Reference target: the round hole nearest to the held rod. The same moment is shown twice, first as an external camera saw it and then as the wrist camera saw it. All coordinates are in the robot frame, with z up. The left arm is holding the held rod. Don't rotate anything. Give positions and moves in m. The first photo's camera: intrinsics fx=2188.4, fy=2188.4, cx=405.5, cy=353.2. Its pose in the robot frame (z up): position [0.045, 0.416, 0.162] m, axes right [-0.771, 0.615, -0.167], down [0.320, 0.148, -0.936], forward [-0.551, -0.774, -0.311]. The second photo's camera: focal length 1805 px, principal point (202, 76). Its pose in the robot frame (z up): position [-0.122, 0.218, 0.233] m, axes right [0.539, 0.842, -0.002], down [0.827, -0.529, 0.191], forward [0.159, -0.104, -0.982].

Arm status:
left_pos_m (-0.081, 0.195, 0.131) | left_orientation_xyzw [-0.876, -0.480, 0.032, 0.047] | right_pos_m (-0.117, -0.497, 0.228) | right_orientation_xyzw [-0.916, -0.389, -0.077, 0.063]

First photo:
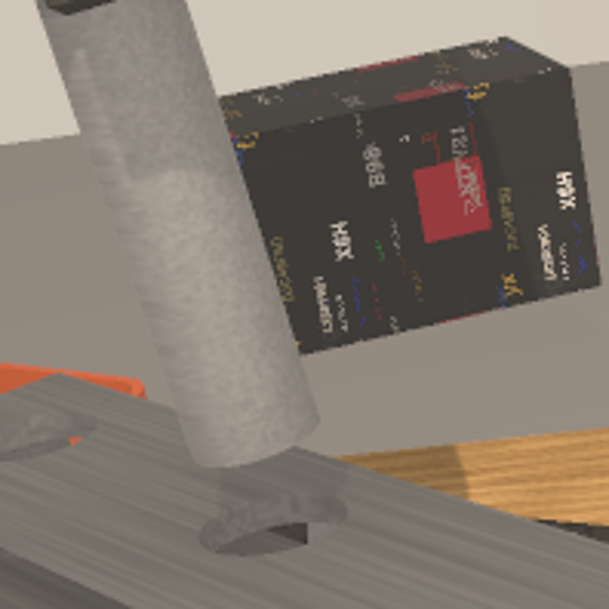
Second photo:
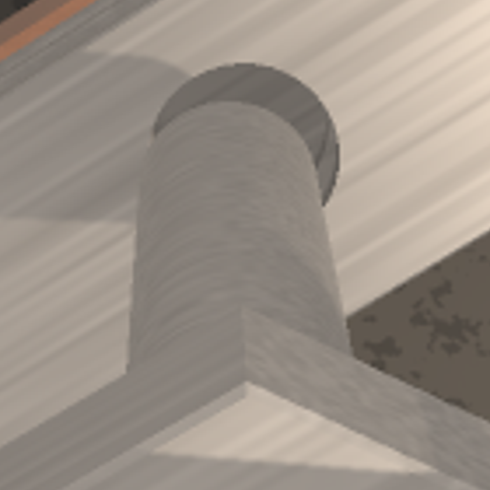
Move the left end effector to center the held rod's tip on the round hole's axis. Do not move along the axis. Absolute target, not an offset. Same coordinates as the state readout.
(-0.080, 0.196, 0.131)

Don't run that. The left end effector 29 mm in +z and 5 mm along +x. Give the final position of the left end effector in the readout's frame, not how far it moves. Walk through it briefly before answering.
Now at (-0.081, 0.195, 0.131)
Move by (0.005, 0.000, 0.029)
x: -0.081 + 0.005 = -0.076
y: 0.195 + 0.000 = 0.195
z: 0.131 + 0.029 = 0.160
Answer: (-0.076, 0.195, 0.160)

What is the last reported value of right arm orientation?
[-0.916, -0.389, -0.077, 0.063]
